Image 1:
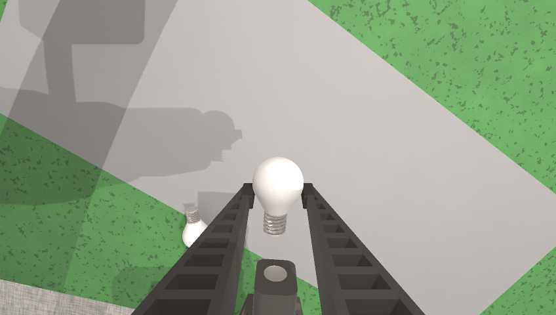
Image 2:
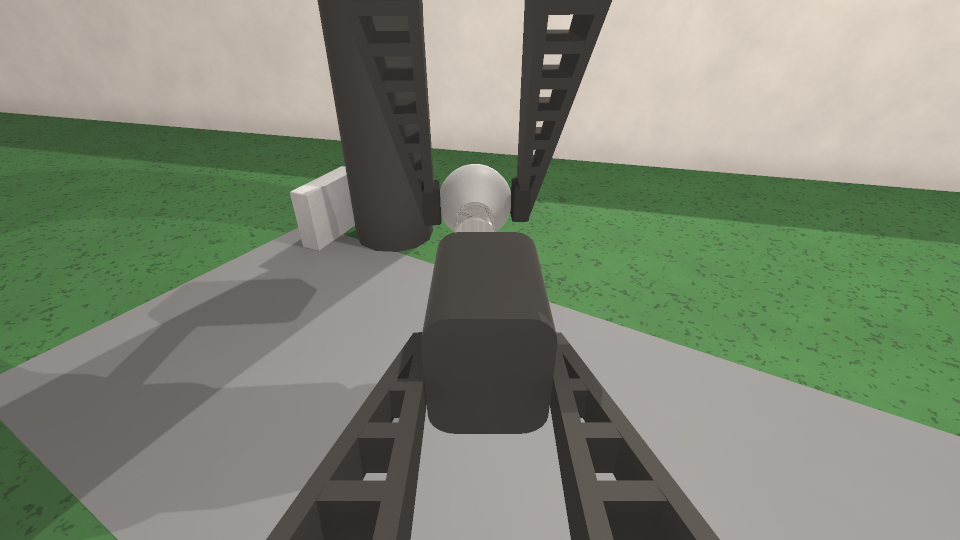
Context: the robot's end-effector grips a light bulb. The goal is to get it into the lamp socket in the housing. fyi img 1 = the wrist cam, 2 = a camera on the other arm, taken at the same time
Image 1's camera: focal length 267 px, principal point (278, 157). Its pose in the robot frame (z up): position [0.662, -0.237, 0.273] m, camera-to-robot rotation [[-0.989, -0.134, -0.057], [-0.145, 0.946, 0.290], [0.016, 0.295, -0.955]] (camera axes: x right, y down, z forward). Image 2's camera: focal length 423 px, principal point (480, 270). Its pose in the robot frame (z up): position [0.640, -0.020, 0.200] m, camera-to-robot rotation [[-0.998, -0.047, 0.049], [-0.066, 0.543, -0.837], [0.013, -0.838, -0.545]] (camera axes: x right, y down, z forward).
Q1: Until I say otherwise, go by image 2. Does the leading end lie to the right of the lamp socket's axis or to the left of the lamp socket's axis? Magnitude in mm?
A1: 3 mm left
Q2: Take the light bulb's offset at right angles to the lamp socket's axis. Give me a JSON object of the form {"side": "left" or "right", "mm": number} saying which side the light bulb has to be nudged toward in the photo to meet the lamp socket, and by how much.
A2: {"side": "right", "mm": 3}
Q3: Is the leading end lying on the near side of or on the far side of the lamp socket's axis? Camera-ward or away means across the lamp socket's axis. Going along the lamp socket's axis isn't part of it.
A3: Near side
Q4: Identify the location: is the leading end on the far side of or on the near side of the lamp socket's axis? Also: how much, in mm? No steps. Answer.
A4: 1 mm to the near side
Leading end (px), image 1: (274, 231)
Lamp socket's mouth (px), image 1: (275, 273)
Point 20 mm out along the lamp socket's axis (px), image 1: (277, 246)
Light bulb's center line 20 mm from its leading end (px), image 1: (276, 200)
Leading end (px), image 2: (474, 236)
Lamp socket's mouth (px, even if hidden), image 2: (484, 291)
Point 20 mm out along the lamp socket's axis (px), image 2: (484, 255)
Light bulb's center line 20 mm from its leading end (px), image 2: (475, 213)
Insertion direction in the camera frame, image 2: [0.00, 0.52, -0.85]
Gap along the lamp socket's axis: 31 mm
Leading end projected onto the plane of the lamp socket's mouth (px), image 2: (473, 287)
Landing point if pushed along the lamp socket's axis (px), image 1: (270, 274)
